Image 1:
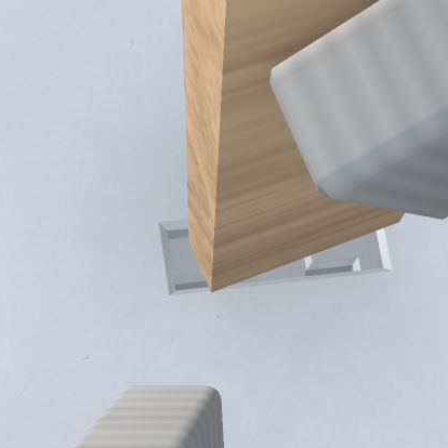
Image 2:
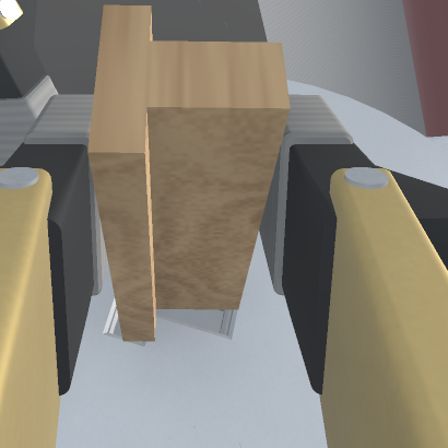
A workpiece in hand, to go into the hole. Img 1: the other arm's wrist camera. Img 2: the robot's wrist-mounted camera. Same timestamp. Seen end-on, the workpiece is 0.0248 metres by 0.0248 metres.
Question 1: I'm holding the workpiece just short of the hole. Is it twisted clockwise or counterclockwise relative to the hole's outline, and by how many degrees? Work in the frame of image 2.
Counterclockwise, 15 degrees.
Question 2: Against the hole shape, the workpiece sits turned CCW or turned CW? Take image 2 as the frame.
CCW
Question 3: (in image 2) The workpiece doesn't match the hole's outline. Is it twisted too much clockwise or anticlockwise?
anticlockwise
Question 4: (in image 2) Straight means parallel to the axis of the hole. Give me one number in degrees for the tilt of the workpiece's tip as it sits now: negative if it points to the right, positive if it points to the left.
-6°
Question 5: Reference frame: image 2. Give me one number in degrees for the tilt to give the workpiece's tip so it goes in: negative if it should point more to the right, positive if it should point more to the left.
+6°
